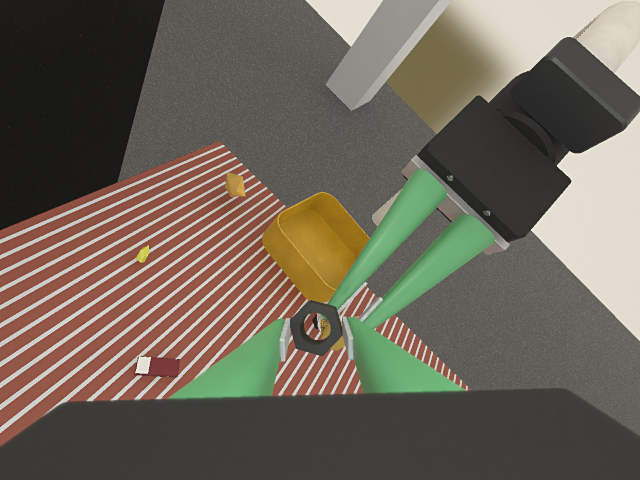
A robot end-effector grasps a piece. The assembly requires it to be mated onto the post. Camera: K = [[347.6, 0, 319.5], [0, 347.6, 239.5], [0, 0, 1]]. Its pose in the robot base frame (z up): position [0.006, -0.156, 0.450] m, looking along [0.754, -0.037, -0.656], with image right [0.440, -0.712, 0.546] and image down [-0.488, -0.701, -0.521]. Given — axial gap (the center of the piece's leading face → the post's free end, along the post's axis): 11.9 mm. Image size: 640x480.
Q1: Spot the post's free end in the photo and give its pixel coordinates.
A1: (334, 337)
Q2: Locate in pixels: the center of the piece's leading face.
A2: (318, 325)
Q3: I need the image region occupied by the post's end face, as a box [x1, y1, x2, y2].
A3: [322, 325, 346, 349]
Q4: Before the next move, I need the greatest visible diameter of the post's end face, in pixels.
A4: 25 px
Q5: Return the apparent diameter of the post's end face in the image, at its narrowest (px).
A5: 24 px
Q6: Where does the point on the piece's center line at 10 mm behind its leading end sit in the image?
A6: (315, 327)
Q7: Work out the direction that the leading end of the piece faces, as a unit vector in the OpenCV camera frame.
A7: [0.12, 0.11, 0.99]
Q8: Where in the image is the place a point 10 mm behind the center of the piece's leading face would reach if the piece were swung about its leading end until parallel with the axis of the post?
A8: (318, 327)
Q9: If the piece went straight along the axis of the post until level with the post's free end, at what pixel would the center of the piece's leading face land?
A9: (318, 322)
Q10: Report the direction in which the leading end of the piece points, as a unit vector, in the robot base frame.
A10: [0.74, -0.20, -0.64]
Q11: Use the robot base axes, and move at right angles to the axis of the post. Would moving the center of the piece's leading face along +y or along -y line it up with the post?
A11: -y
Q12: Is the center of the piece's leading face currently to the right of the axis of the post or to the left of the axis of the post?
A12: Left
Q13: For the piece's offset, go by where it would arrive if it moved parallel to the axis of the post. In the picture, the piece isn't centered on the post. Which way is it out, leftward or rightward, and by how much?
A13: Leftward, 10.0 mm
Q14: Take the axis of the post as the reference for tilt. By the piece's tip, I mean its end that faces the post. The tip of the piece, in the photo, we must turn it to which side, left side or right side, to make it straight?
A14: left
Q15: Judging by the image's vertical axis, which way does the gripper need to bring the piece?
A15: Down
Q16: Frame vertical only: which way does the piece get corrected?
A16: Toward the bottom
